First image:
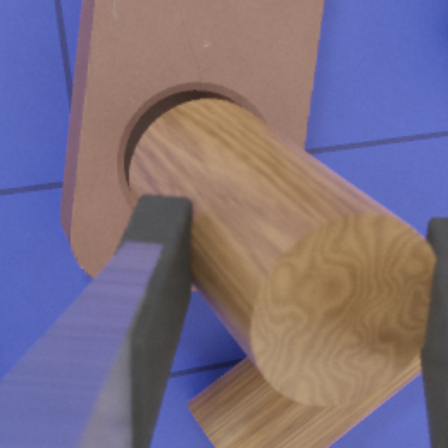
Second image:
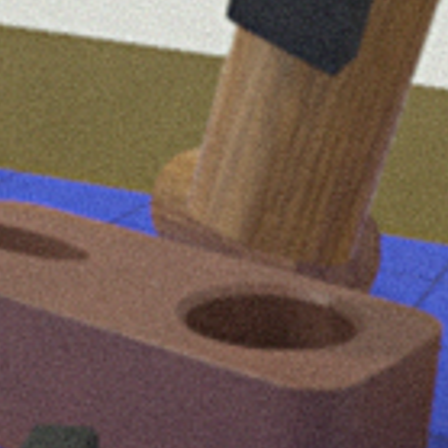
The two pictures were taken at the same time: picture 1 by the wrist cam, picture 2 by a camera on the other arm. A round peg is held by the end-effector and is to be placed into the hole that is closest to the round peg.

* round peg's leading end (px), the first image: (204, 173)
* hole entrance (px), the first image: (199, 164)
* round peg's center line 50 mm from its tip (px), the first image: (313, 278)
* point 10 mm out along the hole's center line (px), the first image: (209, 169)
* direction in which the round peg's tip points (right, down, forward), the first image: [-0.43, -0.36, 0.83]
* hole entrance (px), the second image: (271, 314)
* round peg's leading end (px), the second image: (271, 229)
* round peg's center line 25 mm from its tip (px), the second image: (316, 82)
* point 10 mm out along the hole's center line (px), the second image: (274, 260)
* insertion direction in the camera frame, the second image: [-0.10, 0.88, 0.46]
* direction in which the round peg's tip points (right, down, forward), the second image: [-0.33, 0.85, 0.41]
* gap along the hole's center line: 16 mm
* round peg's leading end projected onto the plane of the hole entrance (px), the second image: (266, 318)
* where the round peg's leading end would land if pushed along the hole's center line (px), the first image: (188, 164)
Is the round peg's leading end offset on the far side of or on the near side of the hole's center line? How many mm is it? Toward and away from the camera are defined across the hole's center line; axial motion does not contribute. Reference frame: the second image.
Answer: near side, 2 mm
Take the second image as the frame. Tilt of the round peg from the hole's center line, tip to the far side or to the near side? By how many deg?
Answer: near side, 1°
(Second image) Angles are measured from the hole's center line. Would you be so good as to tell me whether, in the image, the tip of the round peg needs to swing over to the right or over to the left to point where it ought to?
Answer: It needs to swing 14° over to the right.
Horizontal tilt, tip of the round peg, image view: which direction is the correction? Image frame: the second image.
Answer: Right
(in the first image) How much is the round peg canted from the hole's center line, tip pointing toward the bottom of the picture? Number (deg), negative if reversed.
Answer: -12
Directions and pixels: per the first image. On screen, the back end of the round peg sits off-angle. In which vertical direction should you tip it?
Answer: Up
